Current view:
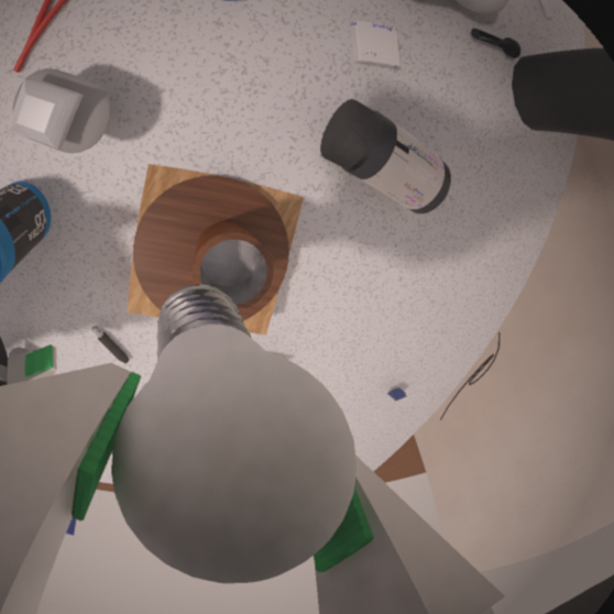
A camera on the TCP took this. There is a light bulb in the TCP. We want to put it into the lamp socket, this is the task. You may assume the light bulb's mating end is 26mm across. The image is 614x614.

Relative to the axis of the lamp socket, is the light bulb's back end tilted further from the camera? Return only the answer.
yes

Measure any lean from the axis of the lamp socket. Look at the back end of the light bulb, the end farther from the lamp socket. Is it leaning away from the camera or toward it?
Away

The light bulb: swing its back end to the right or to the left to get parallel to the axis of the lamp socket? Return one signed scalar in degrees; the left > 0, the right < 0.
+6

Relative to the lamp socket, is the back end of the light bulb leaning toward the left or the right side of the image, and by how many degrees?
Toward the right side, 6 degrees

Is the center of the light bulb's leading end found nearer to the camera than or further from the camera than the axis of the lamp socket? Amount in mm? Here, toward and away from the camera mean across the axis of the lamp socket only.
7.0 mm further
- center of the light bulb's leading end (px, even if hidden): [197, 320]
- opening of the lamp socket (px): [233, 273]
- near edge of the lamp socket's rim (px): [229, 239]
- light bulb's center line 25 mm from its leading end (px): [209, 369]
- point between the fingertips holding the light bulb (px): [230, 439]
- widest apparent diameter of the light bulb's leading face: 74 px
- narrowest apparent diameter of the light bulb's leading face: 64 px
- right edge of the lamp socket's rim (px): [266, 269]
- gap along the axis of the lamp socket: 26.0 mm
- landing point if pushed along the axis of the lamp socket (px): [199, 294]
